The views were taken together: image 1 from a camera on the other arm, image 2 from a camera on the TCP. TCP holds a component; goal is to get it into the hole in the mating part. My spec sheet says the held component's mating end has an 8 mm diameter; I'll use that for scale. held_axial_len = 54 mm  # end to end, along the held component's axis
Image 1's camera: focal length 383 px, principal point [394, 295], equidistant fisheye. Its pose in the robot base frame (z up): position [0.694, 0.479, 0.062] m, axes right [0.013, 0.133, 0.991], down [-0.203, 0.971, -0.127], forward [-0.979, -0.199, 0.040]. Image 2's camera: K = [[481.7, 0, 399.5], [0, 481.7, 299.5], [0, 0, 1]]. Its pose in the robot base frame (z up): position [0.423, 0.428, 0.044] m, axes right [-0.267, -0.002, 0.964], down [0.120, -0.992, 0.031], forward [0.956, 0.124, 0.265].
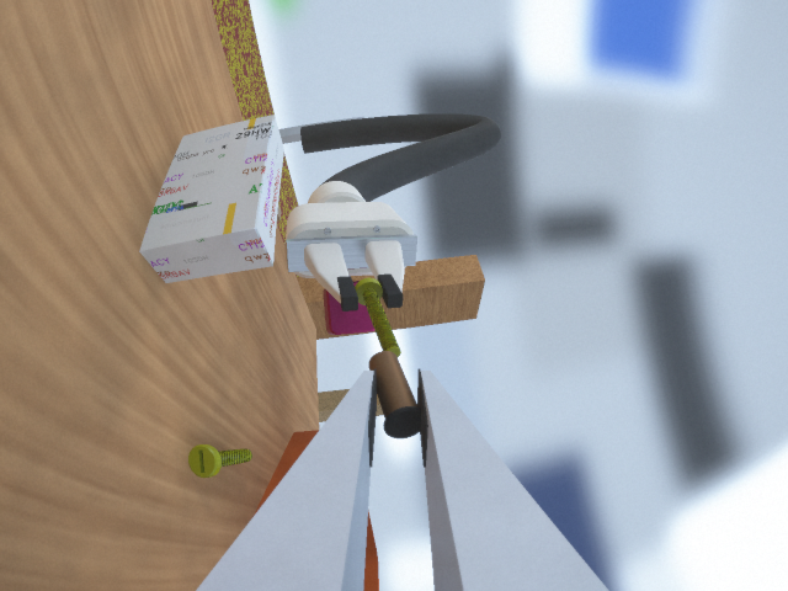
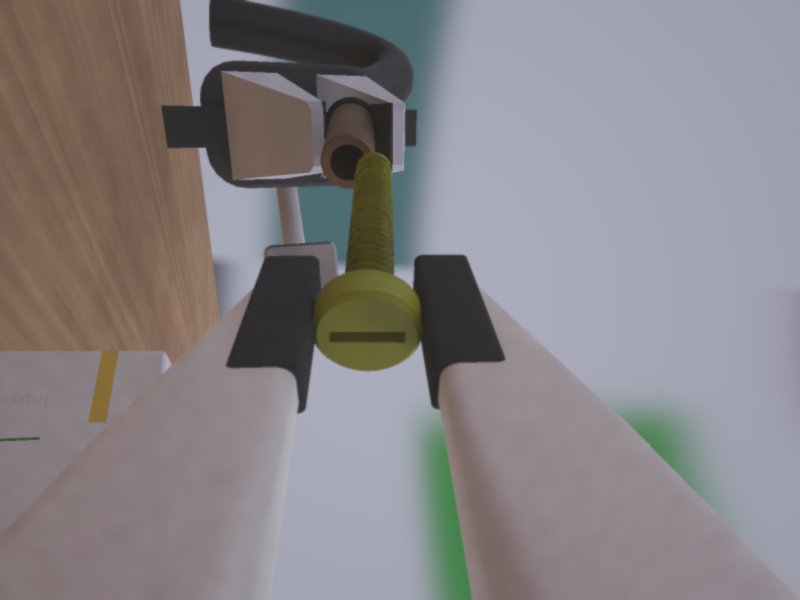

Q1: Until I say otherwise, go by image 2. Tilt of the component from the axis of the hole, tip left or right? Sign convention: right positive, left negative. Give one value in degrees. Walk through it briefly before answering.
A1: Tip at [373, 168]
50 mm back along its center line: [367, 316]
If it were straight, that would be at [380, 284]
The difference has a component of 11.6 px left
At about 7.19 px/mm, that's 11.6 / 7.19 = 1.6 mm
Its back end leans asin(1.6 / 50) = 2° that way, so its tip points right
Final answer: 2
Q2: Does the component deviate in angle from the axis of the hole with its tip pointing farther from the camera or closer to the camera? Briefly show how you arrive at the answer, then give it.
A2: If it were straight, the component would be seen about 18° from end-on
It's seen about 24° from end-on
Its back end leans 24 - 18 = 6° farther from the camera, so its tip points closer to the camera
Final answer: closer
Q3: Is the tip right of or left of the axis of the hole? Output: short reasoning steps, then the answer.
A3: Tip at [373, 168], hole at [348, 162]
Gap along the axis ≈ 6.1 mm
Pushed straight in, it lands at [373, 160]
Its miss has a component of 25.1 px right
Scale that way ≈ 4.3 px/mm
Offset = 25.1 / 4.3 = 5.8 mm
Final answer: right
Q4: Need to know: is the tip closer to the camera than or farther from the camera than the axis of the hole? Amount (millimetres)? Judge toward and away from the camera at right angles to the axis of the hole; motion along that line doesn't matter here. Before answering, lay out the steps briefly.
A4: Image 2: tip at [373, 168], hole at [348, 162]
Image 1: tip at [393, 354], hole at [383, 362]
Let g be the gap along the axis, d the offset away from image 2's camera, and s the offset to the right in image 2
s ≈ 5.8 mm
In image 2 it looks 0.5 mm out along the axis: 0.29 g + 0.95 d - 0.08 s = 0.5
In image 1 it looks 2.0 mm out along the axis: 0.63 g + 0.74 d - 0.21 s = 2.0
Solving: g = 6.1 mm, d = -0.8 mm
Final answer: closer, 0.8 mm
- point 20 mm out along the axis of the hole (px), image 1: [374, 337]
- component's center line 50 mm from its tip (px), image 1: [368, 293]
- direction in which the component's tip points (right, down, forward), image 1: [0.26, 0.55, -0.79]
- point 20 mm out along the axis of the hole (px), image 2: [345, 193]
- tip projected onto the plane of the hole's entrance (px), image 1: [396, 362]
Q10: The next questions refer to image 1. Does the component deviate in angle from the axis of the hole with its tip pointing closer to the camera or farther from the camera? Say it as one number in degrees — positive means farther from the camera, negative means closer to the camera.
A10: 7
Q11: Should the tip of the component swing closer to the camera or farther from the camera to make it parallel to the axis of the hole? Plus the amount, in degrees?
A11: closer, 7°
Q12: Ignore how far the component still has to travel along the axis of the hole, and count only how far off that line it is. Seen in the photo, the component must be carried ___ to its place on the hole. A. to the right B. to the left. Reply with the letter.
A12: B
